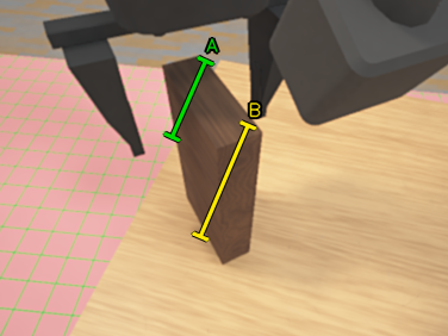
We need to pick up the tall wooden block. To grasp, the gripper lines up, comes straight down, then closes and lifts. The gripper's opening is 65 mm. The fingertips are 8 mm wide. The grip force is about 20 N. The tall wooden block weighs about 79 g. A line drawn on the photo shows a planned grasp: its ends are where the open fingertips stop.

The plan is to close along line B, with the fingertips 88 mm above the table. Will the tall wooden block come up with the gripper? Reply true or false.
false
